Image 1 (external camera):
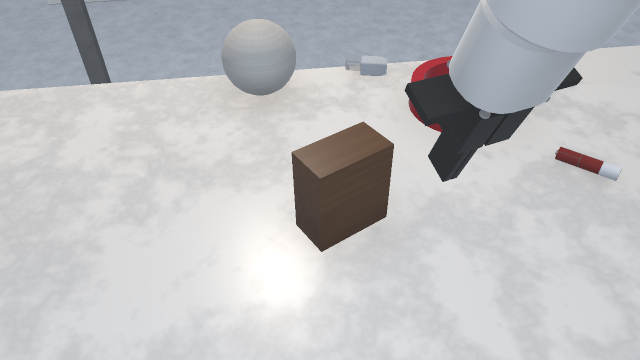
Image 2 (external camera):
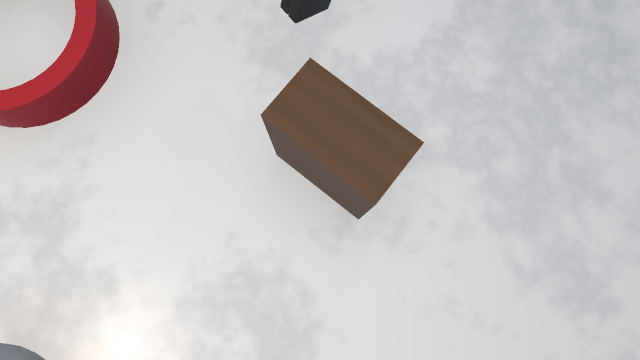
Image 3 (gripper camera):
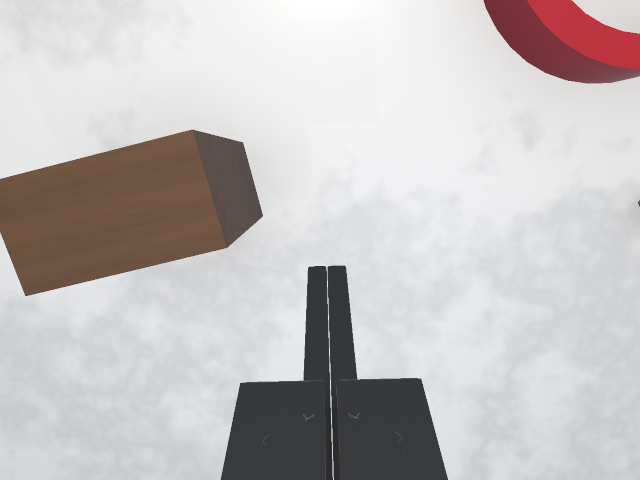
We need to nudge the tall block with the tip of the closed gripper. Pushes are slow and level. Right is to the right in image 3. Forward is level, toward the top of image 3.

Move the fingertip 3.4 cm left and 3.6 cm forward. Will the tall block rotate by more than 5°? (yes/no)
yes

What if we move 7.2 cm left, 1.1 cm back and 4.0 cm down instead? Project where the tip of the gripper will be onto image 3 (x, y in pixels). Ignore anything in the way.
(144, 287)

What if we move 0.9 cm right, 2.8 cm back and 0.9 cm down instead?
(354, 366)
